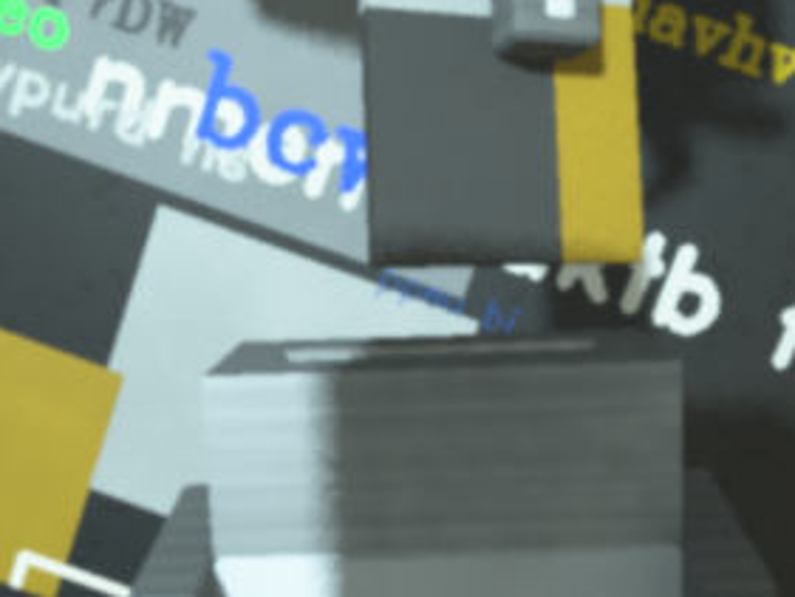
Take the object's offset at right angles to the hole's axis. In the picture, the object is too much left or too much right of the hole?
Too much right

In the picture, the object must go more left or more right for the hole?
More left

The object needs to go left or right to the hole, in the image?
Left

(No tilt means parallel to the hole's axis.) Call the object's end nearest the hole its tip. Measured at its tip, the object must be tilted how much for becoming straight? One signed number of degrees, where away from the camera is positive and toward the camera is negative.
+9°

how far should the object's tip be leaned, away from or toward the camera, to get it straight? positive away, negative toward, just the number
+9°

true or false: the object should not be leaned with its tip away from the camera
false

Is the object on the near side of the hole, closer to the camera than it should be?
No

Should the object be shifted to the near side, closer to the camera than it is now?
Yes
